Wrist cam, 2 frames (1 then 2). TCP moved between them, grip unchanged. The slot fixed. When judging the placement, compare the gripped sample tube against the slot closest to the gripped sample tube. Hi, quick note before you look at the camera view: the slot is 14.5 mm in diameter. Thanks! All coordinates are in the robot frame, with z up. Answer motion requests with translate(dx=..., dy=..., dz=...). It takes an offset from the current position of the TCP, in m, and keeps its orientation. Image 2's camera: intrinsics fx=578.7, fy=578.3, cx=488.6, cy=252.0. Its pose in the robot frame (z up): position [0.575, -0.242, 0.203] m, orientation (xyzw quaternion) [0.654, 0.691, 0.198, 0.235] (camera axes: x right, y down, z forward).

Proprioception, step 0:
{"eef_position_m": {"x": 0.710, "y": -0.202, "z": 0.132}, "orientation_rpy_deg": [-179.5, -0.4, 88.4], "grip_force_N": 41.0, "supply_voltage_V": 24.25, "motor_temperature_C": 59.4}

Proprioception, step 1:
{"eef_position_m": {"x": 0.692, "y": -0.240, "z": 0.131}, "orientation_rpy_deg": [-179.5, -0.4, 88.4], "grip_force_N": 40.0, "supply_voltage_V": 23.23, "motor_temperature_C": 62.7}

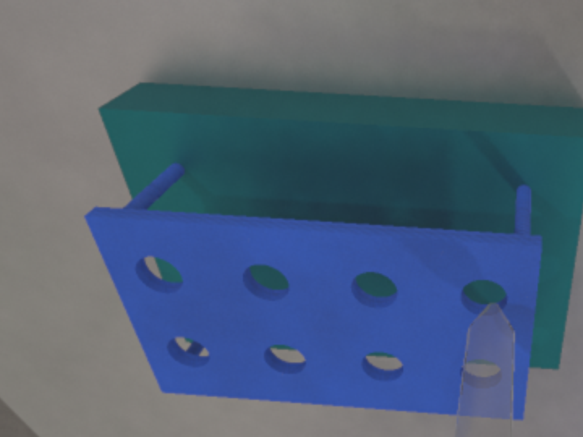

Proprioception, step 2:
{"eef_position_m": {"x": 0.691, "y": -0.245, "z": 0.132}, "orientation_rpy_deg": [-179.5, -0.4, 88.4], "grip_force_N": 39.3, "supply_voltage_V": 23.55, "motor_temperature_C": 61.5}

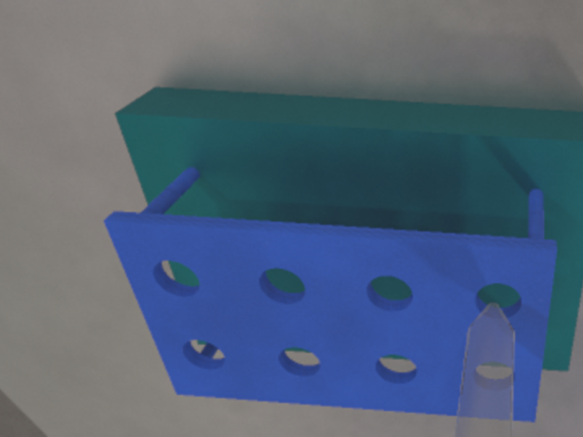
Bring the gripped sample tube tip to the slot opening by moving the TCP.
translate(dx=0.000, dy=0.001, dz=-0.002)
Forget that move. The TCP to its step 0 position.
translate(dx=0.019, dy=0.043, dz=0.000)
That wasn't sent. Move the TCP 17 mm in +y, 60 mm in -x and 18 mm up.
translate(dx=-0.060, dy=0.017, dz=0.018)
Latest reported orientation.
[-179.5, -0.4, 88.4]
